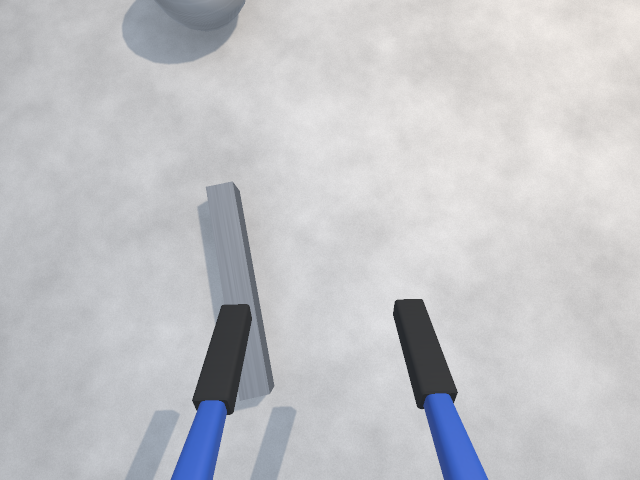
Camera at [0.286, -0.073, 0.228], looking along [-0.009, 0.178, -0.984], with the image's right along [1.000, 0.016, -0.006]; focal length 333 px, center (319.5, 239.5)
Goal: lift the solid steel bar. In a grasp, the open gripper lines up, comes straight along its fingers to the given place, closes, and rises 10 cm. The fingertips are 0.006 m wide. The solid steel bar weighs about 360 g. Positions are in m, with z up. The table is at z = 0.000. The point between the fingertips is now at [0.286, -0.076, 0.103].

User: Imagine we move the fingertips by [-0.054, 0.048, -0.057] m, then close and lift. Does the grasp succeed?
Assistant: No.

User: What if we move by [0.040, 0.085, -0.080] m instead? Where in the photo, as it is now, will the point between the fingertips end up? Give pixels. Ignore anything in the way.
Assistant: [385, 173]

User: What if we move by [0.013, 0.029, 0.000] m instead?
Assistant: [357, 231]

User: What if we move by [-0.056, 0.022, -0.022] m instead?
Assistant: [197, 254]

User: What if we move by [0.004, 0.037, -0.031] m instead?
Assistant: [331, 229]

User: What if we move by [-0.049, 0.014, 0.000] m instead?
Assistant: [191, 267]

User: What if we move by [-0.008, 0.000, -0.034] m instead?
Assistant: [304, 307]

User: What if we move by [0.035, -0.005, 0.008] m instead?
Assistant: [426, 325]

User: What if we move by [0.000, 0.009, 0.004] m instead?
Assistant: [322, 285]
